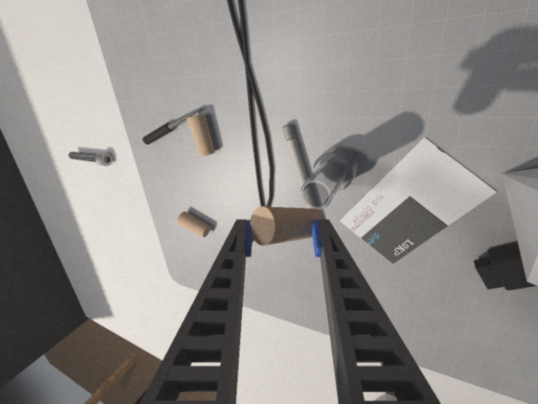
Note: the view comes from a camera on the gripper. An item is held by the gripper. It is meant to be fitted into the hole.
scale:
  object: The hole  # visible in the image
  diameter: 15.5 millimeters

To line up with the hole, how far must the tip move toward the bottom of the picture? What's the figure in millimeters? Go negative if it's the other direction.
-0.5
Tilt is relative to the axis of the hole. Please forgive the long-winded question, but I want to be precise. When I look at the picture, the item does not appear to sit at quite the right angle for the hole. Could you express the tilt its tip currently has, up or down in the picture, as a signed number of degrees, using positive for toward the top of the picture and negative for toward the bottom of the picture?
-19°
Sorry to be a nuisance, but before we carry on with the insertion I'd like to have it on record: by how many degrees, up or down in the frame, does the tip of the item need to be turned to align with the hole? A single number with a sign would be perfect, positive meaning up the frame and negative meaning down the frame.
+19°
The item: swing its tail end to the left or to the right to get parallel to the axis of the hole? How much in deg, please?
25° right
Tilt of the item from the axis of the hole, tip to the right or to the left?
right
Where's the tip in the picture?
(314,222)
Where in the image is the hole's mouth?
(315,195)
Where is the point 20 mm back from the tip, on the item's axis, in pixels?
(285,224)
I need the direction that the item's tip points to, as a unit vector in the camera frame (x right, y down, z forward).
[0.75, 0.01, 0.67]
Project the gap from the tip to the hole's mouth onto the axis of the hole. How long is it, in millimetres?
28.2 mm
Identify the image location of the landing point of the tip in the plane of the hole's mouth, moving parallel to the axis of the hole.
(330,198)
